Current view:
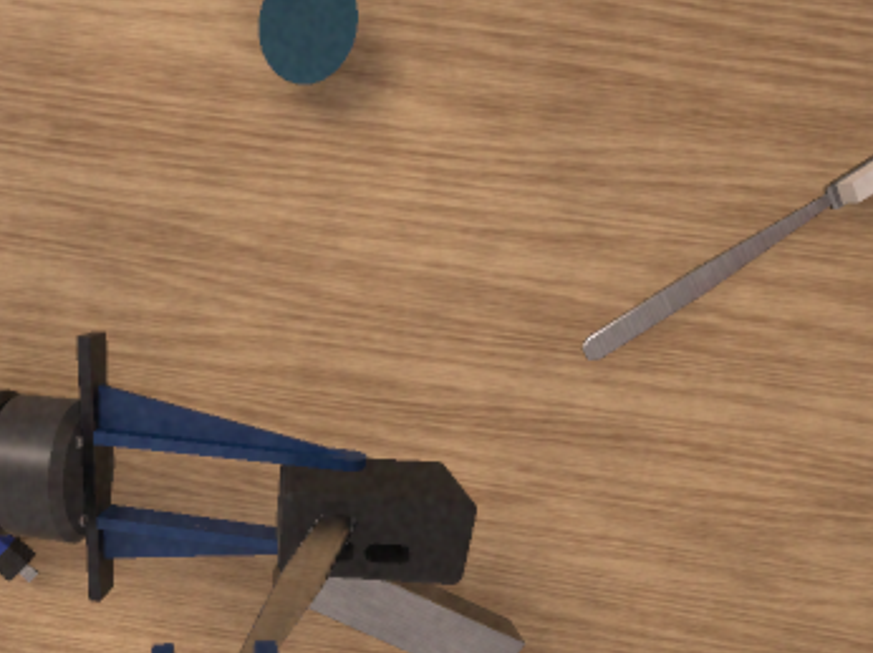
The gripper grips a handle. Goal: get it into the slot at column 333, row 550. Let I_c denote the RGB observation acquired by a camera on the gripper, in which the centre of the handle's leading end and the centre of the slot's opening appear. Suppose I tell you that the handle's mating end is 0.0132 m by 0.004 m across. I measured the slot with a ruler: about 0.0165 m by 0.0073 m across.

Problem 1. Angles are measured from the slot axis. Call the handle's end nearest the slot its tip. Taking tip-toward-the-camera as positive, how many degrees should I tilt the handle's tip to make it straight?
5 degrees
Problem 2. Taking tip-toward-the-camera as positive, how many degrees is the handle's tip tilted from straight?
-5 degrees
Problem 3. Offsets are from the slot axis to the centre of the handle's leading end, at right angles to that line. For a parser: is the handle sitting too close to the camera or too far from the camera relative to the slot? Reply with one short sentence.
It is too close to the camera.
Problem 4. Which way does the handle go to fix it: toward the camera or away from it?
Away from the camera, 12.2 mm.
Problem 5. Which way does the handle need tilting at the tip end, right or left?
Left
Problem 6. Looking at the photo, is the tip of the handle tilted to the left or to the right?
To the right.
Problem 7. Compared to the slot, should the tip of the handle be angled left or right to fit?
Left.
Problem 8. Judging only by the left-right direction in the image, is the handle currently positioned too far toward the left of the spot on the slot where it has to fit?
No
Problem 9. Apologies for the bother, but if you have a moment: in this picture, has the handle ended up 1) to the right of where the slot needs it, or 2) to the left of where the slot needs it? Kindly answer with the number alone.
1
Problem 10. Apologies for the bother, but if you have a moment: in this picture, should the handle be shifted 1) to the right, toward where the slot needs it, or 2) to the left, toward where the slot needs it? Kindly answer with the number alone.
2
